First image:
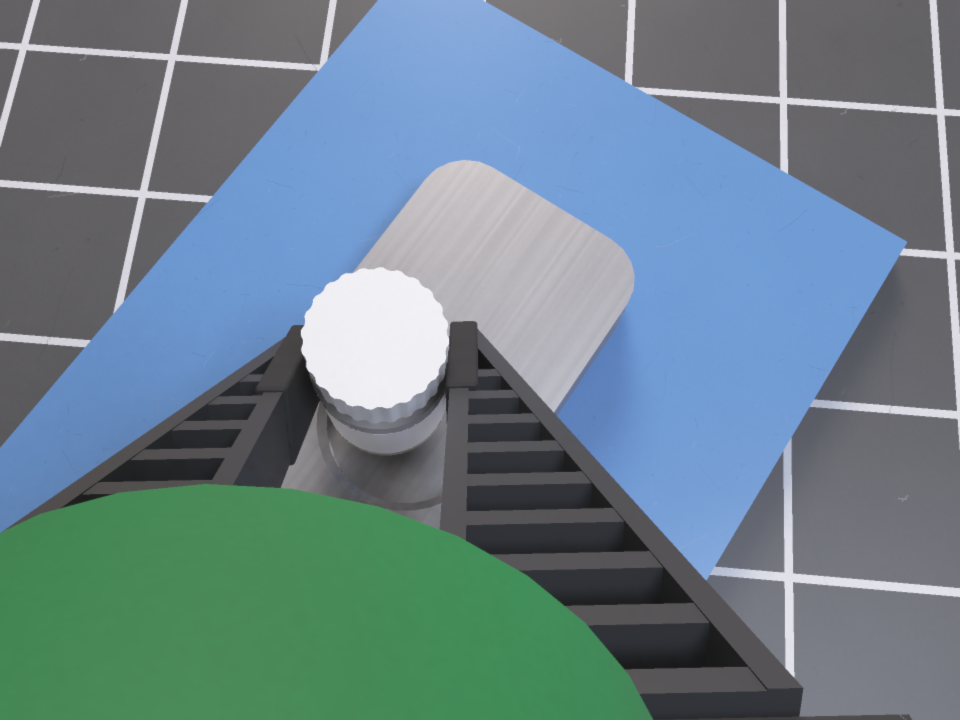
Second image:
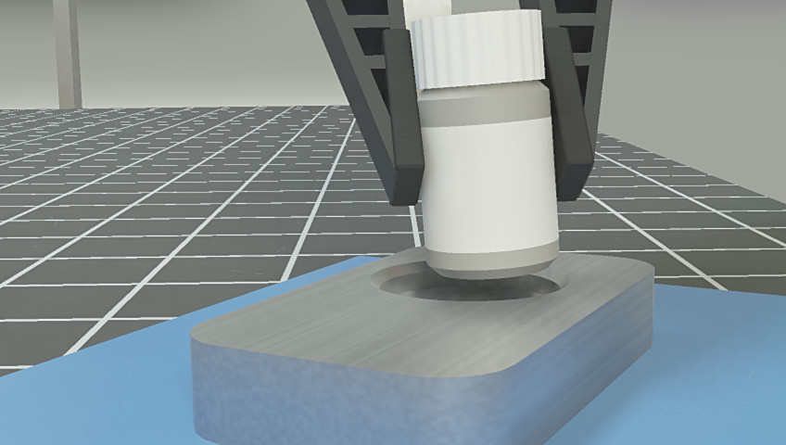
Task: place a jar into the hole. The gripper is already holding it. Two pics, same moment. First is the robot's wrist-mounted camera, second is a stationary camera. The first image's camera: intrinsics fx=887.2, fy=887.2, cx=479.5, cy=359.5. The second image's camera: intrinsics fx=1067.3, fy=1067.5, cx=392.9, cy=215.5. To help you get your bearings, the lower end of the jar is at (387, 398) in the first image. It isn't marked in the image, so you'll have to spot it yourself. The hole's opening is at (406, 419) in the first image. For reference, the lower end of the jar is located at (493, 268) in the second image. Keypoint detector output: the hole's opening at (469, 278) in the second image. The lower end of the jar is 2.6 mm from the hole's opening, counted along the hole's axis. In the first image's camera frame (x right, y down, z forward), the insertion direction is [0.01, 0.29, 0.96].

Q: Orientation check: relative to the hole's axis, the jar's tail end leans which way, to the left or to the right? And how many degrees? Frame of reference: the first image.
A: right, 3.9°

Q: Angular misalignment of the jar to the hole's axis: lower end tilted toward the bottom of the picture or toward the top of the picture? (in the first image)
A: up

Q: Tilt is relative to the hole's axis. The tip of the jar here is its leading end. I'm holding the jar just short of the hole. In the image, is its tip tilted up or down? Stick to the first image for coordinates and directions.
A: Up

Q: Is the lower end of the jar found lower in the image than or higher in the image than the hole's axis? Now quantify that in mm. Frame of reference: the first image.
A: higher, 4.0 mm

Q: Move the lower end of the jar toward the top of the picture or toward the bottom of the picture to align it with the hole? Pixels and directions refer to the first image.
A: down

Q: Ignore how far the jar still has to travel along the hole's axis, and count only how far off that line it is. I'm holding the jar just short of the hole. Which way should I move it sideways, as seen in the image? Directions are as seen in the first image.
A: Right.
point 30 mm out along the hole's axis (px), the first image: (391, 382)
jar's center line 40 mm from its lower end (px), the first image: (377, 346)
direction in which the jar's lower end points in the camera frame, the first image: [-0.06, 0.25, 0.97]
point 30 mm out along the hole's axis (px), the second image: (469, 118)
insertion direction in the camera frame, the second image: [0.01, 0.99, 0.15]
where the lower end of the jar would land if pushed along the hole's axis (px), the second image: (493, 281)
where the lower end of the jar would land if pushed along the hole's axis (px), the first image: (388, 401)
